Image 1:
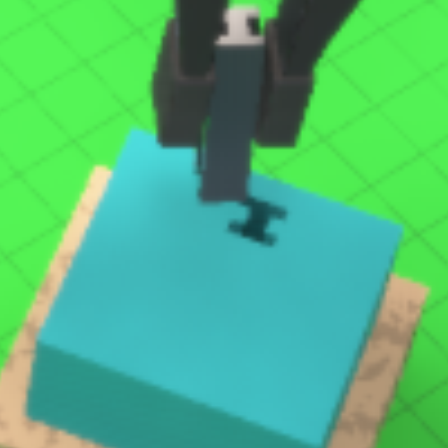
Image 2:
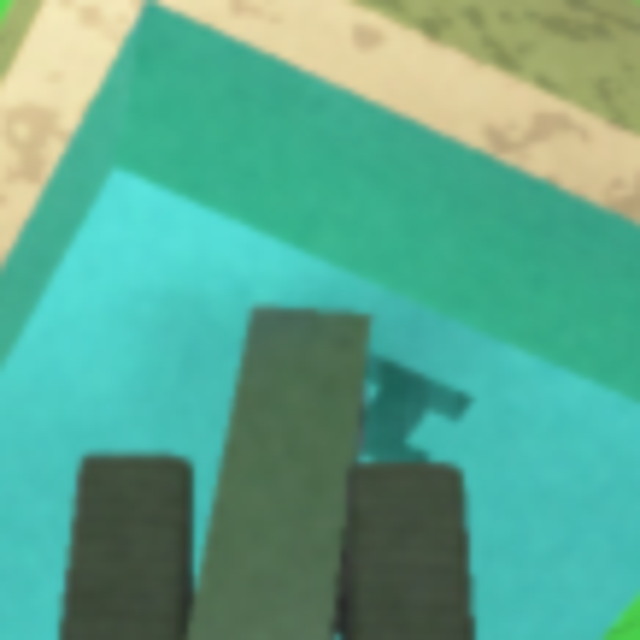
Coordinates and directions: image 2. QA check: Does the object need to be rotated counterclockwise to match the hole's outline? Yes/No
No

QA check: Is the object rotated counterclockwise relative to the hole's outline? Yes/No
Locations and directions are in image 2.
Yes

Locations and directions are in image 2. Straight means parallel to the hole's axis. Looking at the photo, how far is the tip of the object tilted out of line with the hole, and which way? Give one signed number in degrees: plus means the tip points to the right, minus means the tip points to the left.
3.1°

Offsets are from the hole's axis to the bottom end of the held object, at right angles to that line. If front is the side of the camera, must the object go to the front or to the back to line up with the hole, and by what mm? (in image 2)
To the back, 6.8 mm.

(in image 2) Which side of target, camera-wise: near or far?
Near.

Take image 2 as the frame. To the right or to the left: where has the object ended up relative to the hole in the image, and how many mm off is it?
To the left, 6.3 mm

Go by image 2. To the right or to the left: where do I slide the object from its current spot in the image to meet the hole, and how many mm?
To the right, 6.3 mm

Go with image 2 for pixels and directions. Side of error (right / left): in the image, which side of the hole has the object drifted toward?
Left
